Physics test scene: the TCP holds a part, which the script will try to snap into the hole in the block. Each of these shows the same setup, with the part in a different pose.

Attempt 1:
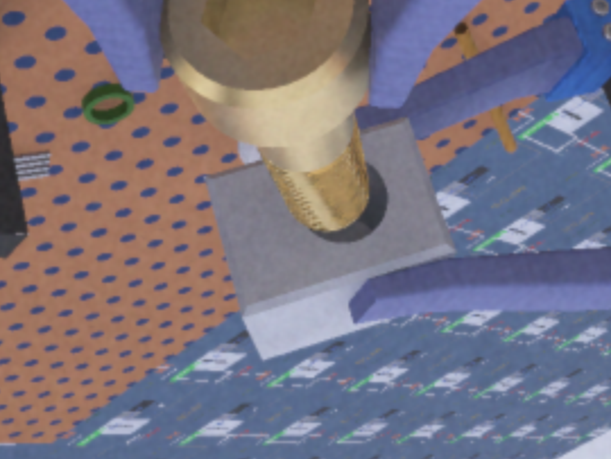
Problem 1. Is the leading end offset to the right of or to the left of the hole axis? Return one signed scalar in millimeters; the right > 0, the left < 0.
-3.3
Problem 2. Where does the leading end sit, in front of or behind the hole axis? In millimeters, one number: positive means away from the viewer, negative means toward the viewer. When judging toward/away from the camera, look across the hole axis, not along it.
0.4
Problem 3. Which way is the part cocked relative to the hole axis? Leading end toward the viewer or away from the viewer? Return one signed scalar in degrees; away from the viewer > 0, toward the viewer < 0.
0.7
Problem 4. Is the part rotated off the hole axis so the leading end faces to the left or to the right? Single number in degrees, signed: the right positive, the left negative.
4.9
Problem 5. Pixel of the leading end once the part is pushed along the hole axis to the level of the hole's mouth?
[328, 197]
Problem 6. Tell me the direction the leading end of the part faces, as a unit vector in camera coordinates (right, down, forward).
[0.10, 0.40, 0.91]

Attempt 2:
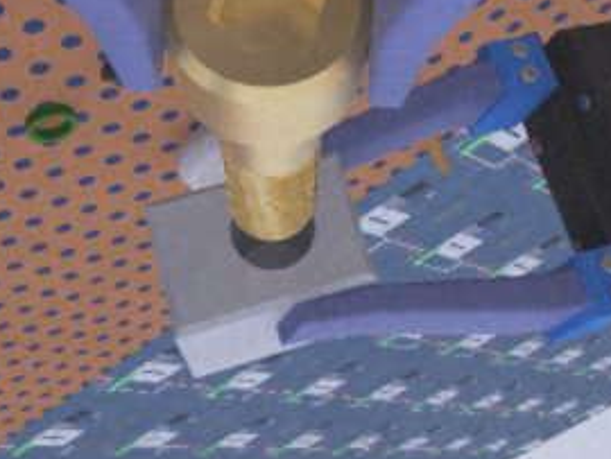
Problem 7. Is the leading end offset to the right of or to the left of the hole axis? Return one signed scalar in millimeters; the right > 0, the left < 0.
0.0
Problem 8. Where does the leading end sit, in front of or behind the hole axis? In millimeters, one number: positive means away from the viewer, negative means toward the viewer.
0.0
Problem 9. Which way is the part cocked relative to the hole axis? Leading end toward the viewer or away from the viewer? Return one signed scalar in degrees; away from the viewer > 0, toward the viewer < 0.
0.0
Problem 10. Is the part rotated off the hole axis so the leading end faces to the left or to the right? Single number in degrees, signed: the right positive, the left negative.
0.0
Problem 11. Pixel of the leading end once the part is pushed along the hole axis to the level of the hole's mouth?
[272, 227]
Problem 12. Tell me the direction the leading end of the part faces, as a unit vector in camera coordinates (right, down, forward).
[-0.05, 0.43, 0.90]

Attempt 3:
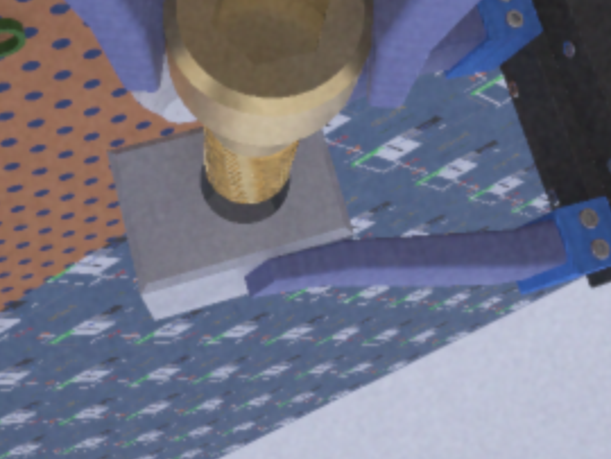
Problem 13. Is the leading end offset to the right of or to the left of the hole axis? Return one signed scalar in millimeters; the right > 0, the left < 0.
0.3
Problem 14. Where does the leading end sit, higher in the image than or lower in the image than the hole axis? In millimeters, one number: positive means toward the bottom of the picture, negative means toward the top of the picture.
-2.4
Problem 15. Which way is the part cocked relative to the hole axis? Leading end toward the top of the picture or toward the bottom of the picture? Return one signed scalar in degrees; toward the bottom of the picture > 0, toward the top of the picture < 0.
0.0
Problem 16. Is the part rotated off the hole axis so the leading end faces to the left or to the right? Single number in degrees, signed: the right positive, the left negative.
0.0
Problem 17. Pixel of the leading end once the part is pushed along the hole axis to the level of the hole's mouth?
[246, 168]
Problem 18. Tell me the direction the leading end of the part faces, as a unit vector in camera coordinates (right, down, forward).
[-0.11, 0.33, 0.94]

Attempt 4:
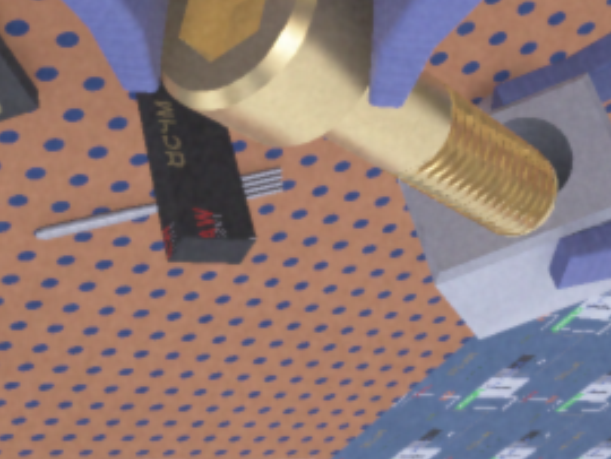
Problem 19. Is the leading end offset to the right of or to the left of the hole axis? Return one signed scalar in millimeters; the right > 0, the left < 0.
-4.2
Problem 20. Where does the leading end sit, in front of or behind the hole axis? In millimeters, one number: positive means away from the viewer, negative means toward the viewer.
-11.4
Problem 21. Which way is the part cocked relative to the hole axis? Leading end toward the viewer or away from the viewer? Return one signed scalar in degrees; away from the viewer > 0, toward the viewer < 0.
-6.0
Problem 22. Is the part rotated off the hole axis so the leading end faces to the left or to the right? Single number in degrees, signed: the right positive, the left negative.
17.8
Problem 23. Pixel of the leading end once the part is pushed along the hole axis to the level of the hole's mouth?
[524, 211]
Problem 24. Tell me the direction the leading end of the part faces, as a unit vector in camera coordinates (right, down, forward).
[0.57, 0.38, 0.73]

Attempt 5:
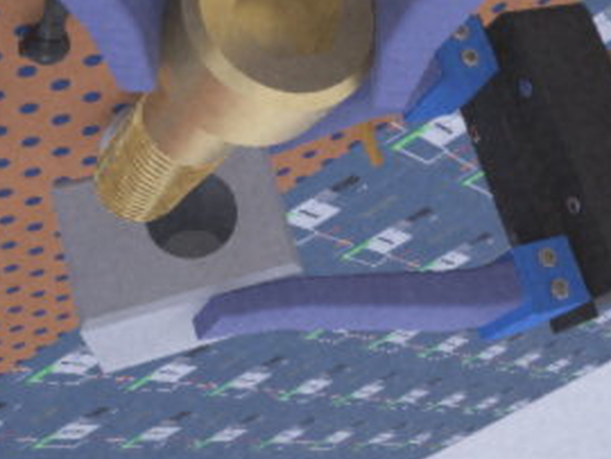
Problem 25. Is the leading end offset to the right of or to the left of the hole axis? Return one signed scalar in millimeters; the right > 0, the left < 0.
-11.2
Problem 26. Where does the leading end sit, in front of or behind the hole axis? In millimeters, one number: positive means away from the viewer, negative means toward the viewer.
6.8
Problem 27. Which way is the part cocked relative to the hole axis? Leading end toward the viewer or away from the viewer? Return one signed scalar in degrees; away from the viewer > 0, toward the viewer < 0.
4.2
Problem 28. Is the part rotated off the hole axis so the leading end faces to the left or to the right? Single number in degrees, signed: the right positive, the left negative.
-15.7
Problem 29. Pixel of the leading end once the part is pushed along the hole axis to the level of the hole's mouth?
[138, 191]
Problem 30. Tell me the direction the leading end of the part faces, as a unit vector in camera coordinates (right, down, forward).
[-0.39, 0.37, 0.85]

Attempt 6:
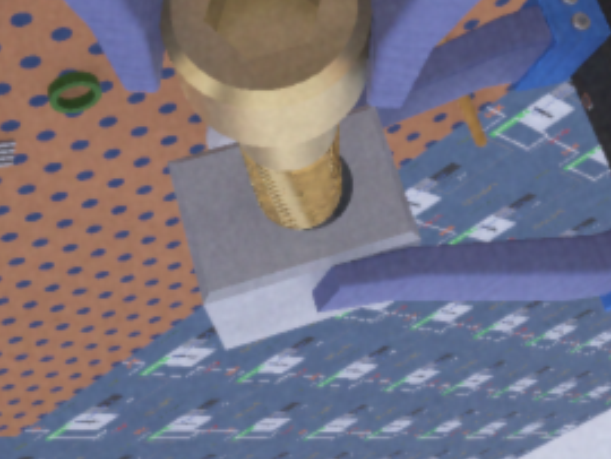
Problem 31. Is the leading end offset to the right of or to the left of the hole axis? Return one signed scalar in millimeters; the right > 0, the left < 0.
-1.8
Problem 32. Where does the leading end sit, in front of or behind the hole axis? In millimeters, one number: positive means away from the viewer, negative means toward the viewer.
-1.1
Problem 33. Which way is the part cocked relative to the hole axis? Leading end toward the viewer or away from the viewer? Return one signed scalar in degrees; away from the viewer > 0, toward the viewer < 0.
0.9
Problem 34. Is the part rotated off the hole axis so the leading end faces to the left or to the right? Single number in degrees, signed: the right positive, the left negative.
2.3
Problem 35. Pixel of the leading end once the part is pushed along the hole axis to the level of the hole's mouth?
[299, 189]
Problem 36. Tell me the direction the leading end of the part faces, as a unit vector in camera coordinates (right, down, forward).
[0.02, 0.40, 0.92]

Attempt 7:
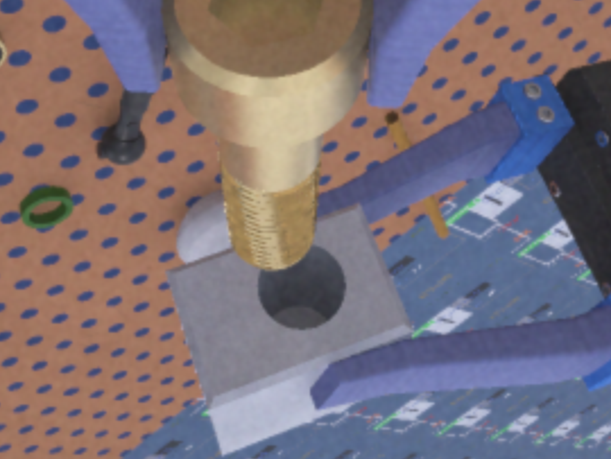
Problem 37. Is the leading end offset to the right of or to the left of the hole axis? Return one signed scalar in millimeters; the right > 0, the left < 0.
-7.2
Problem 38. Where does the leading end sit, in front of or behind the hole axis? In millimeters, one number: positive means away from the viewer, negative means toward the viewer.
6.1
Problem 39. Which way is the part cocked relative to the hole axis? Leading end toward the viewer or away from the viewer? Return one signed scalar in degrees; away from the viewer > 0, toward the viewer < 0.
0.0
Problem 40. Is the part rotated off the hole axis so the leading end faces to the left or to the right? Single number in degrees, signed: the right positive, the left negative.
0.0
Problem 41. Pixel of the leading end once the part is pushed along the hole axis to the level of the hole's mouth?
[272, 260]
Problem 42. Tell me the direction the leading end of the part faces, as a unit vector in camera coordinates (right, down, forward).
[-0.04, 0.50, 0.87]

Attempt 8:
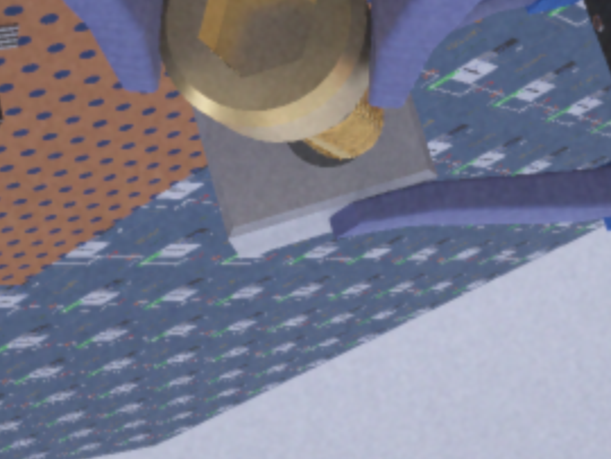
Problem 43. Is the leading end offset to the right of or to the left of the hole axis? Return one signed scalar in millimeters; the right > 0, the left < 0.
3.6
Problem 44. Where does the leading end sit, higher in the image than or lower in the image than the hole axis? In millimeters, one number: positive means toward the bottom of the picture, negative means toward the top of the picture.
-0.7
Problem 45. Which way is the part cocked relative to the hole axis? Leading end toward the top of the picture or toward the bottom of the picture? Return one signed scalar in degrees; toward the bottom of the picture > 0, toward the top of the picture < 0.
-2.9
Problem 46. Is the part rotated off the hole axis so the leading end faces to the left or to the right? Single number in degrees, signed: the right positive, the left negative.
10.0
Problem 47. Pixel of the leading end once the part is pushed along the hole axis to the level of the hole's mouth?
[342, 120]
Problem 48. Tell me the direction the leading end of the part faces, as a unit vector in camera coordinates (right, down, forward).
[0.14, 0.21, 0.97]
